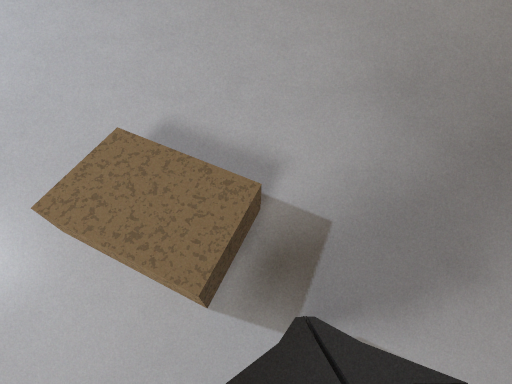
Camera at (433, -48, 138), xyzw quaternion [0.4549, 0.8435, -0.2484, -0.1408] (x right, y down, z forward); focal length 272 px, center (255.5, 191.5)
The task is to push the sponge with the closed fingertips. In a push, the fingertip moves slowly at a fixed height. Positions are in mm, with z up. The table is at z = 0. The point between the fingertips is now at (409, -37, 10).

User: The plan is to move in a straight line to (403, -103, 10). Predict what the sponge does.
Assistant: It slides along with almost no turn.

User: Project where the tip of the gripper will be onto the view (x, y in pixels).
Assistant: (194, 239)

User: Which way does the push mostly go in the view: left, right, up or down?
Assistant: left

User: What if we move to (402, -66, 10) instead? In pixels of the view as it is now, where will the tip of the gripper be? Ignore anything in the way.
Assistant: (256, 276)

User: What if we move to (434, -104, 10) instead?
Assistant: (147, 291)
